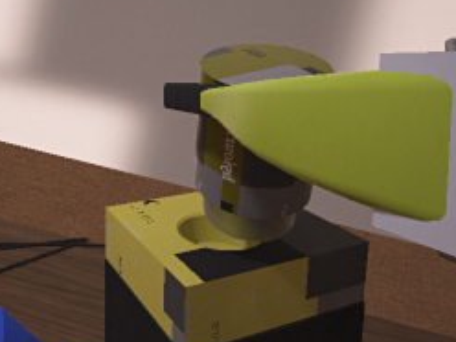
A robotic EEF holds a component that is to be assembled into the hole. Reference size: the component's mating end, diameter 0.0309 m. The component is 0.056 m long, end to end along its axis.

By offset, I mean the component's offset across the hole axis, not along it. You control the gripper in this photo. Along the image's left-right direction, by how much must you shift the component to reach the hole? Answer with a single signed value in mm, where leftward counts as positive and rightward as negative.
+9.7 mm

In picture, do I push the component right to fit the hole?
No

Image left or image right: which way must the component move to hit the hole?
Image left

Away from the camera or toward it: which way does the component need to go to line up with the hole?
away

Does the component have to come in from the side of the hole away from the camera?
No

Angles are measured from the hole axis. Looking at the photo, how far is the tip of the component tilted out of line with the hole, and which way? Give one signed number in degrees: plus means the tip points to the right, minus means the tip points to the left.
-2°

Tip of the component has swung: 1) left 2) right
1

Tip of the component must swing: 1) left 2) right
2

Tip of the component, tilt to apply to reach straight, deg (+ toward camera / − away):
16°

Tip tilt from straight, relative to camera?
16° away from the camera.
